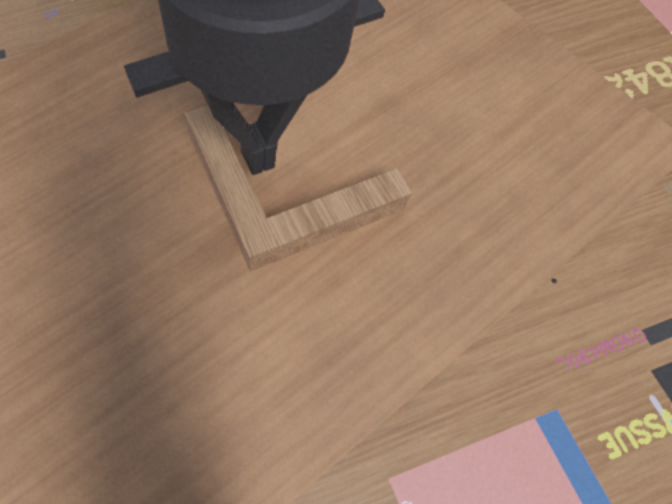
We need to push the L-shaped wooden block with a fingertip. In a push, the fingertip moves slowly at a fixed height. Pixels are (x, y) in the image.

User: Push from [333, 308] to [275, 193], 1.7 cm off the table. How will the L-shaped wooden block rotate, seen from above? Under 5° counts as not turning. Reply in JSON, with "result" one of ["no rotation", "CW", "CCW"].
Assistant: {"result": "no rotation"}

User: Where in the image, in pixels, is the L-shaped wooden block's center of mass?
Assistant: [277, 197]

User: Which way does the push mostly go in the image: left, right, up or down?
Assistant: up
